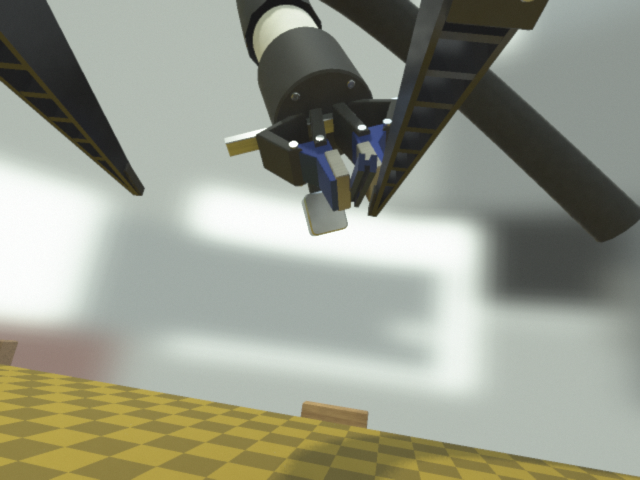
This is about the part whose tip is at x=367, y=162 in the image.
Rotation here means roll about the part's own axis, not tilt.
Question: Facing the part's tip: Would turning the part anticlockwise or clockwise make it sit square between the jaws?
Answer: Anticlockwise
